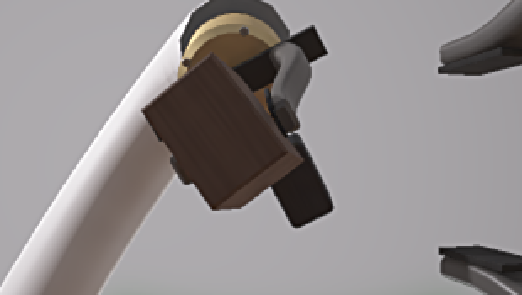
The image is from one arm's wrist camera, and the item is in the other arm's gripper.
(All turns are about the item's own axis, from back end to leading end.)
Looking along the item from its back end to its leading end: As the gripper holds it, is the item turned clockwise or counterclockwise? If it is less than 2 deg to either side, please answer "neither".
Clockwise
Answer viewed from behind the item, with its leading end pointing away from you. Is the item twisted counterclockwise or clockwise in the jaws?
Clockwise
